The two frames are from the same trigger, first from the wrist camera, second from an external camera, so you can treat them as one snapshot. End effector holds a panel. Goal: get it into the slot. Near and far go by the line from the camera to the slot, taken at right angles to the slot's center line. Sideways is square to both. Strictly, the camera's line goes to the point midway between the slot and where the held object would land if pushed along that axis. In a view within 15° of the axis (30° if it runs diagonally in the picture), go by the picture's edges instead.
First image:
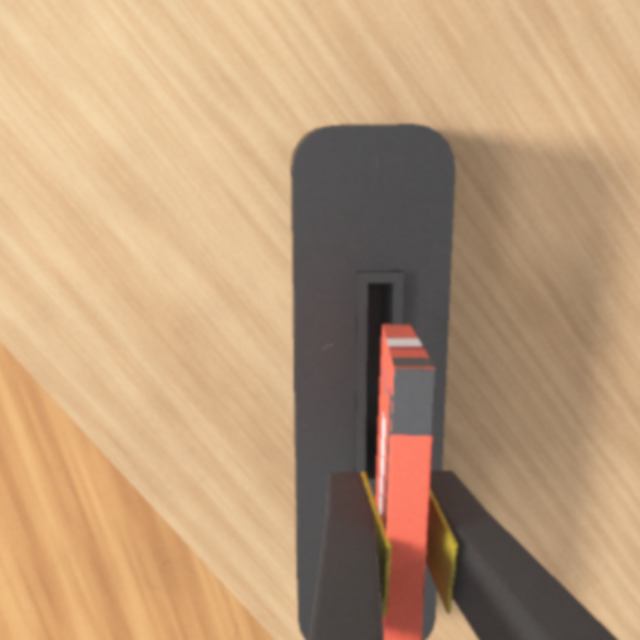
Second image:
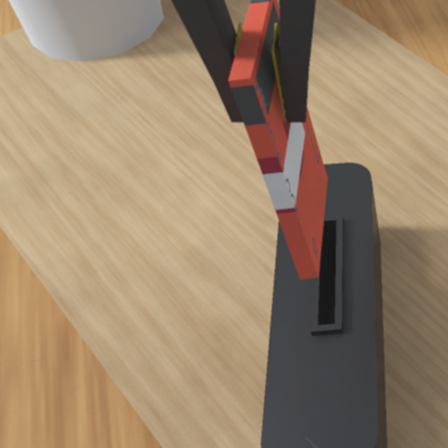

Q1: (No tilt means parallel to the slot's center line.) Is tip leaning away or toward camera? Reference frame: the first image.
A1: away
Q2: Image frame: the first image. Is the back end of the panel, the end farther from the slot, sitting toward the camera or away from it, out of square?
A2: Toward the camera
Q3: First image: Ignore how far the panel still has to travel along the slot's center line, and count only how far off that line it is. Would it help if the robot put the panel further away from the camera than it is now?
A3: No
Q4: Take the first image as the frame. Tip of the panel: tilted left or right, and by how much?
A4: Right by 2°
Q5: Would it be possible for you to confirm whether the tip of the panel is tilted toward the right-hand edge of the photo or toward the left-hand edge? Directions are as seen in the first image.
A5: It is tilted toward the right-hand edge.
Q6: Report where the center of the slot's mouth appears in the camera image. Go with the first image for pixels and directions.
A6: (378, 384)
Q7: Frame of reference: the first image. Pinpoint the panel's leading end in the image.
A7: (391, 438)
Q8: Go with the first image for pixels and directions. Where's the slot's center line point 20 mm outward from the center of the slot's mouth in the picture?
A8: (386, 405)
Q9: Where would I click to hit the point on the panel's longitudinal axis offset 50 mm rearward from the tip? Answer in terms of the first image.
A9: (400, 493)
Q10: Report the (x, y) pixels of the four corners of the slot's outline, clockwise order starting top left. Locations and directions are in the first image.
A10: (367, 283), (393, 282), (388, 478), (364, 479)
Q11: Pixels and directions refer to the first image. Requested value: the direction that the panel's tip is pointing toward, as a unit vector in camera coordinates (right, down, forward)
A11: [0.06, -0.27, 0.96]
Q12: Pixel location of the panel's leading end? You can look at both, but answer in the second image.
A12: (315, 225)
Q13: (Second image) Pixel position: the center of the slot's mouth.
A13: (327, 269)
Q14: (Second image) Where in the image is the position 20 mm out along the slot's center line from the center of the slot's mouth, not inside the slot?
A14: (319, 236)
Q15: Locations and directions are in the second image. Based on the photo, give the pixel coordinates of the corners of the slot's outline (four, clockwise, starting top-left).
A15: (321, 221), (336, 219), (335, 323), (317, 325)
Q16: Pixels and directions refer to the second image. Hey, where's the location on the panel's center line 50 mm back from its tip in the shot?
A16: (277, 107)
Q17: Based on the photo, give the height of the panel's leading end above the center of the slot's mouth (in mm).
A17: 31 mm
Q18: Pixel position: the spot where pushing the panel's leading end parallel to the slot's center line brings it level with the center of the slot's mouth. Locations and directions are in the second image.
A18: (327, 279)
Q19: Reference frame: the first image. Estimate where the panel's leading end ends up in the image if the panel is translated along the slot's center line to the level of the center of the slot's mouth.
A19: (378, 402)
